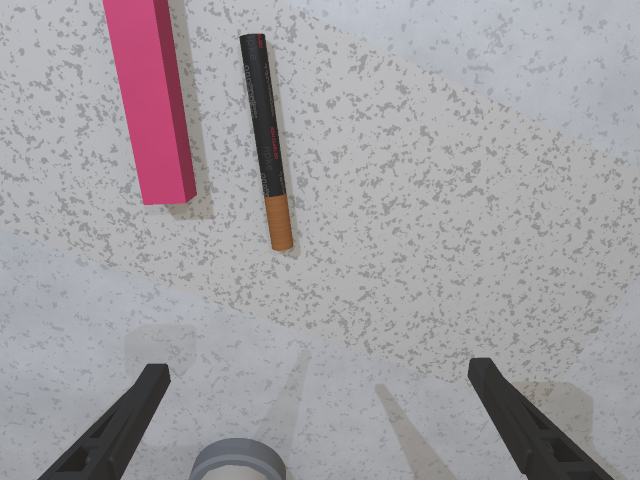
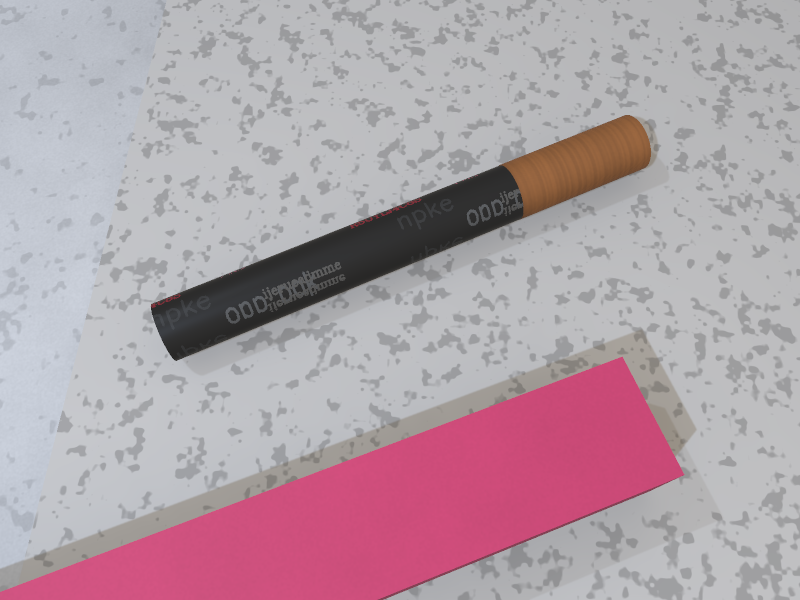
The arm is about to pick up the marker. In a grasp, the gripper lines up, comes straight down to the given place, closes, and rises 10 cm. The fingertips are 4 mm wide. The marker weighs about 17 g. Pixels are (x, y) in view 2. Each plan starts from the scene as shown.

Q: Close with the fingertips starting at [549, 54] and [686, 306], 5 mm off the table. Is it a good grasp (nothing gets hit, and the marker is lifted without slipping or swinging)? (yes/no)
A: yes

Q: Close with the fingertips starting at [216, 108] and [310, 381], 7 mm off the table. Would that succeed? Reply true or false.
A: true

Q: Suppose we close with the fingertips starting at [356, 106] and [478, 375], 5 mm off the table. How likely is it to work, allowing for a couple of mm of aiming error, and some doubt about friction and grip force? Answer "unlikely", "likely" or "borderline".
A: likely
